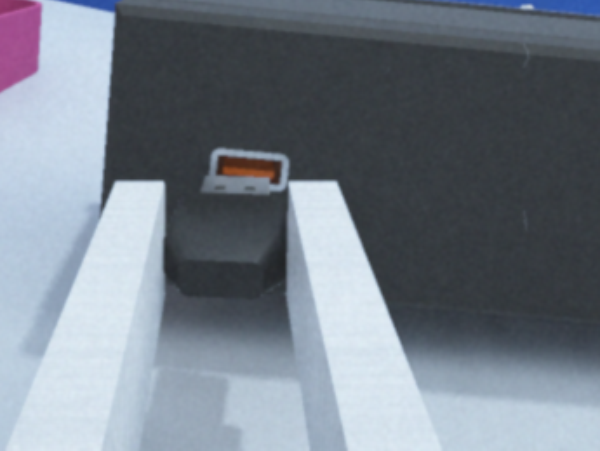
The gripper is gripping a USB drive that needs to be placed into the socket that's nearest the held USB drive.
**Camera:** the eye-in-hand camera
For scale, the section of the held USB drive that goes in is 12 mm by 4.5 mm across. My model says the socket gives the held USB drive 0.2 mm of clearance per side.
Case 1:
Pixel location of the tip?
(237, 187)
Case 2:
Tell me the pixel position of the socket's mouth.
(249, 169)
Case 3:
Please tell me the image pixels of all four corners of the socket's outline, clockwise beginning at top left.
(217, 154), (283, 160), (280, 185), (215, 179)
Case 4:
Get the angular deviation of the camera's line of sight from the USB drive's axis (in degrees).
23 deg
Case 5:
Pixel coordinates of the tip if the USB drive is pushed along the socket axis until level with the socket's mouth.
(237, 180)
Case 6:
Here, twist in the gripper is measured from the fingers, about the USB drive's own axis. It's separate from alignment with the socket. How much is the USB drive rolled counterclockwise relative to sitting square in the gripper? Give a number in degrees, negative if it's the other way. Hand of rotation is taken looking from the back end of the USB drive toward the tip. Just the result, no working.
0
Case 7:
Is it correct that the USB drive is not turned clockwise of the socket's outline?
Yes
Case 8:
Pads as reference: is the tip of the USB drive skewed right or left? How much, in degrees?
right, 5 deg
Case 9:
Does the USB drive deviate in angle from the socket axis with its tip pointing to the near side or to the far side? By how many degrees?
near side, 1 deg
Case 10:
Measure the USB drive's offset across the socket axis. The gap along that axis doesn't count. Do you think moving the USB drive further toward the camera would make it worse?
No
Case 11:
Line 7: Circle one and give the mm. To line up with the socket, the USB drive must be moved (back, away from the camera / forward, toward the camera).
Forward, toward the camera, 2.0 mm
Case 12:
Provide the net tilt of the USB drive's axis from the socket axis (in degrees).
4 deg
